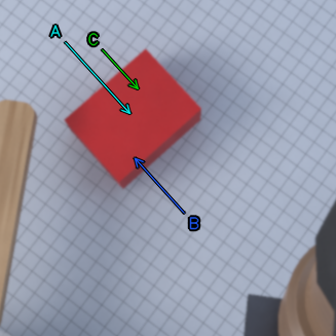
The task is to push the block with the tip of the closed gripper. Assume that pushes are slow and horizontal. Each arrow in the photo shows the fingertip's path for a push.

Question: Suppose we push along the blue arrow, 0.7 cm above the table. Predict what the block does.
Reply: It slides, and turns clockwise by about 30° (seen from above).
